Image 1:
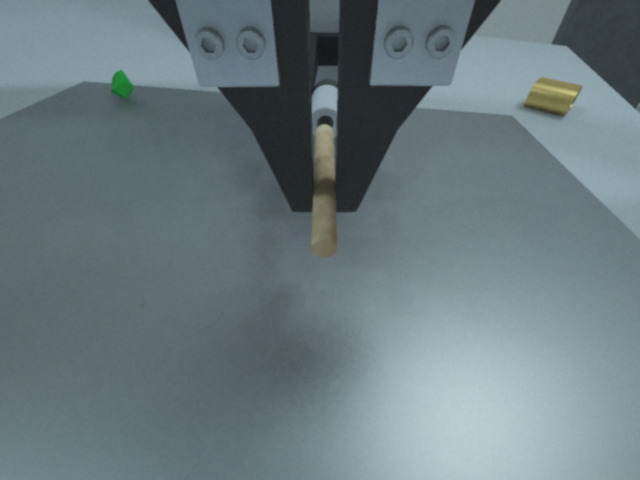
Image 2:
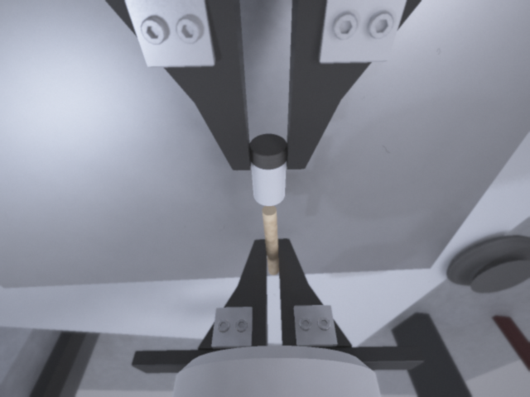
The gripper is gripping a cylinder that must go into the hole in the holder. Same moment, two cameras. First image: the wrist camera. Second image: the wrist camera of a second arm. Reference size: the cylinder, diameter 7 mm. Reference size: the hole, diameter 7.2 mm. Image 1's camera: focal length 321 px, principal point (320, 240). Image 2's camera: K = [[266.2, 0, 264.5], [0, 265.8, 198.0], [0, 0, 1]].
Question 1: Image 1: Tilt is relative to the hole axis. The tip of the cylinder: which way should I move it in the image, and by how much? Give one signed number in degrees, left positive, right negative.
-2.0°
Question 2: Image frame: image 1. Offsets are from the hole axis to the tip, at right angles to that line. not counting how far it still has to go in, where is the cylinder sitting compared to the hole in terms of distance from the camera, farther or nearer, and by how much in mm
nearer, 1 mm
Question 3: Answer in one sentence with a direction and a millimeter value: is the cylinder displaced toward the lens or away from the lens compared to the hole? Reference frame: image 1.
It is displaced 1 mm toward the lens.
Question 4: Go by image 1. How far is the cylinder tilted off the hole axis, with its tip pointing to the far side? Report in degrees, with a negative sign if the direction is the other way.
1.0
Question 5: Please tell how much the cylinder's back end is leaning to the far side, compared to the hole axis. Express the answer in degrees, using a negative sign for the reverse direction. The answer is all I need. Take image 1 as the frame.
-1.0
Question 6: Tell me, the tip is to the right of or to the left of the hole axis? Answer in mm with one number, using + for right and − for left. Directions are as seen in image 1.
0
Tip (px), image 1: (324, 132)
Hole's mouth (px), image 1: (325, 124)
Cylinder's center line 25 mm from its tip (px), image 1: (324, 169)
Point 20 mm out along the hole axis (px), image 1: (323, 150)
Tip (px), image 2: (269, 210)
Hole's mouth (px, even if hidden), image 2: (269, 194)
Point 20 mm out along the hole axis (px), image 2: (269, 220)
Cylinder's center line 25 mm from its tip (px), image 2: (271, 239)
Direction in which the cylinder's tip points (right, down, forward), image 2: [-0.06, -0.68, -0.73]
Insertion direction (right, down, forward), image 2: [-0.02, -0.67, -0.74]
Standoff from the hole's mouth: 9 mm
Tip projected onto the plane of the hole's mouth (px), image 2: (269, 196)
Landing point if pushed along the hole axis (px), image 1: (325, 121)
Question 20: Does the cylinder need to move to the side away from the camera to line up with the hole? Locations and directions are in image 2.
Yes
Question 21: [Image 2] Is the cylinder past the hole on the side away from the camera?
No
